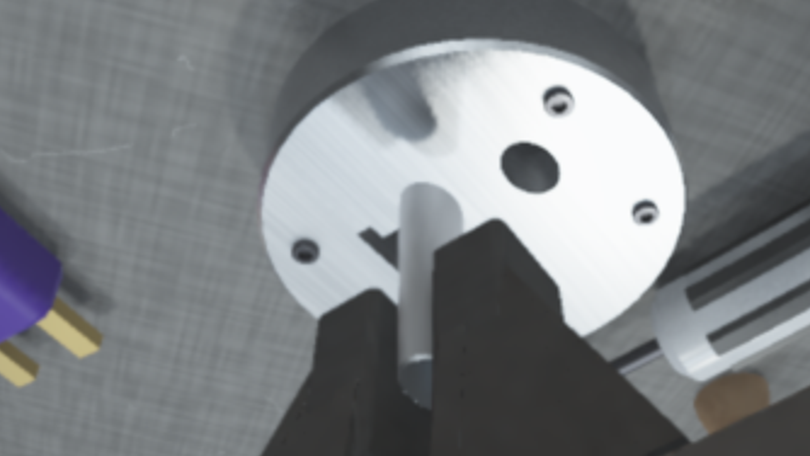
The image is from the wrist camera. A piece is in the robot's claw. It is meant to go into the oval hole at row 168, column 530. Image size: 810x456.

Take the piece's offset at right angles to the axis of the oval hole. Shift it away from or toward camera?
Away
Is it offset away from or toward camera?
Toward
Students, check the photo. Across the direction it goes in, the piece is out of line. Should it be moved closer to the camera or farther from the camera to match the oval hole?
Farther
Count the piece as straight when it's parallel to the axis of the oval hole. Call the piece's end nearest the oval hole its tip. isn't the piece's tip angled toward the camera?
no
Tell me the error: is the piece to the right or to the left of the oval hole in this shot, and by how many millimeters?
To the left, 15.4 millimeters
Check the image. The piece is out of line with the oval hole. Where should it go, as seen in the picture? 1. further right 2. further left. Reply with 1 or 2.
1
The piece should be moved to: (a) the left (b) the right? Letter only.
b
